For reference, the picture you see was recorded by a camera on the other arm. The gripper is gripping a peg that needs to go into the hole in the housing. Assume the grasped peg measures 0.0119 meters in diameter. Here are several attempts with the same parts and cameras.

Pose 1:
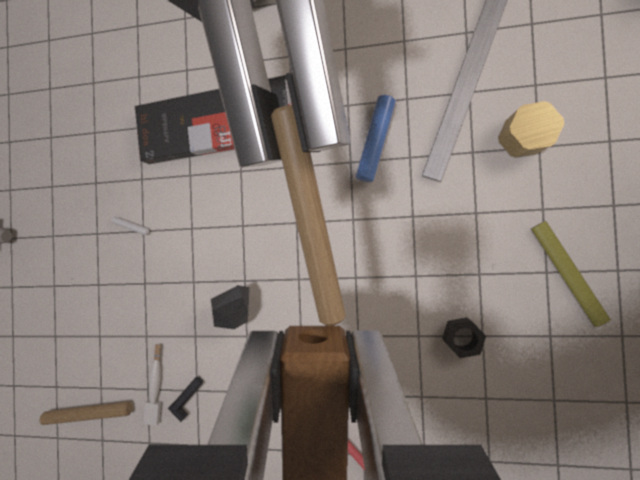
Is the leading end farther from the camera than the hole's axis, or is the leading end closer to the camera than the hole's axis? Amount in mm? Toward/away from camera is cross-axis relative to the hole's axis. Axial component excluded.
11.2 mm farther
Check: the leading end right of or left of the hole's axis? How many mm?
8.3 mm right
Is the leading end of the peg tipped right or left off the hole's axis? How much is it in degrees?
12° right
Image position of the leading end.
(333, 321)
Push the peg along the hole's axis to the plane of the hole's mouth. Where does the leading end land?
(333, 324)
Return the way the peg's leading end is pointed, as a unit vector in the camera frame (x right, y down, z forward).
[0.22, 0.96, 0.19]

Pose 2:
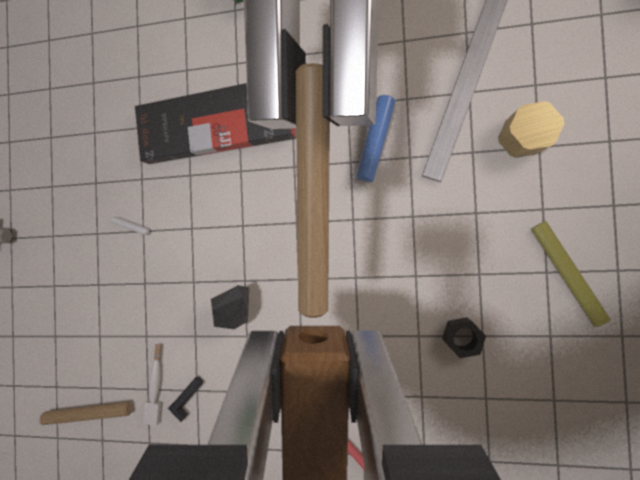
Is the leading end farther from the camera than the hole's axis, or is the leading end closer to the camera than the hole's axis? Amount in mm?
1.8 mm closer
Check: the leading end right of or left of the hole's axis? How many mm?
0.0 mm
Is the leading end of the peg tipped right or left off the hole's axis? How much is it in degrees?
0°
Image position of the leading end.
(313, 313)
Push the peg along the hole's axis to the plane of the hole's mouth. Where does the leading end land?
(313, 338)
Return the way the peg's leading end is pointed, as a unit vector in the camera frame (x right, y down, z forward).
[0.00, 0.98, 0.19]

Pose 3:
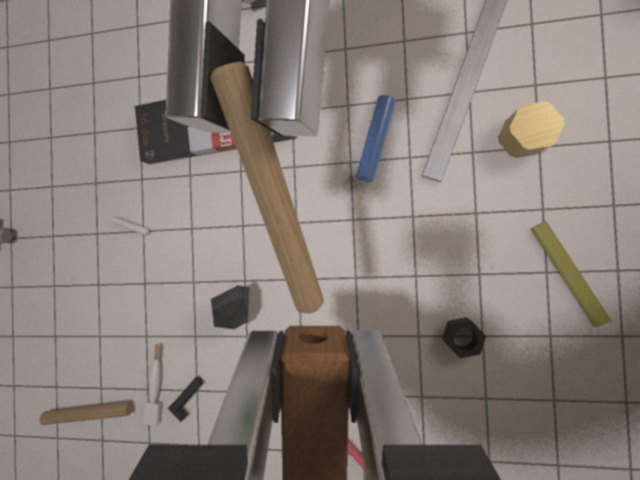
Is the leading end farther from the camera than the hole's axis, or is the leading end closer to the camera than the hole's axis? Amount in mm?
2.0 mm farther
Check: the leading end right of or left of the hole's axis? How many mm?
1.0 mm left
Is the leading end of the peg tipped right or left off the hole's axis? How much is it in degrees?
16° right
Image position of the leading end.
(310, 306)
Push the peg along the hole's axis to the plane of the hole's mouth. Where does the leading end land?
(310, 334)
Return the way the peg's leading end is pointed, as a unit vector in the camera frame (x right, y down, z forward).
[0.27, 0.88, 0.40]
